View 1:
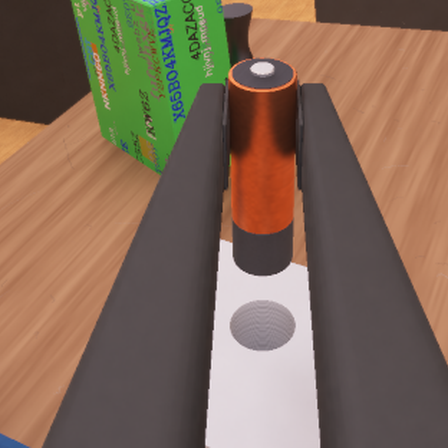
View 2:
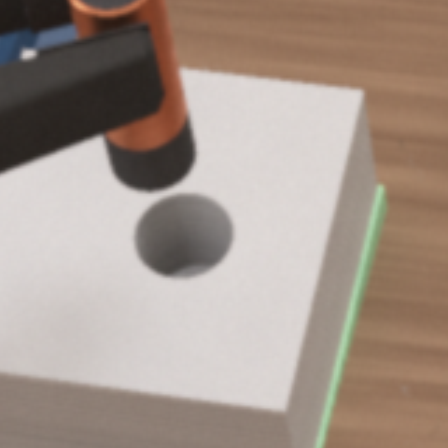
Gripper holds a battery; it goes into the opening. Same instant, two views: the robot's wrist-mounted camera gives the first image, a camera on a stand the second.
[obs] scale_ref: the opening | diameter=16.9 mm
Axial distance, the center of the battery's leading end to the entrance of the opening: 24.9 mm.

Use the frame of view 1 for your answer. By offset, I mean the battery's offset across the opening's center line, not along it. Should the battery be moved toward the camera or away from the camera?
away from the camera
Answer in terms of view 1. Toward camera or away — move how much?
2 mm away from the camera.
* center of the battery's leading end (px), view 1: [262, 255]
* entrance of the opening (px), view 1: [262, 324]
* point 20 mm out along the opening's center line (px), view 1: [262, 265]
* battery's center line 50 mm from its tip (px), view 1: [262, 72]
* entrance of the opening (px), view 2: [183, 235]
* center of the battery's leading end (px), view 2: [153, 156]
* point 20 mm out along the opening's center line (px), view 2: [168, 170]
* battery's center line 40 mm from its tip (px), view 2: [119, 13]
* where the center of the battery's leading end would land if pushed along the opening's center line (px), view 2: [172, 238]
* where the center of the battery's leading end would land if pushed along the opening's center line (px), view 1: [262, 330]
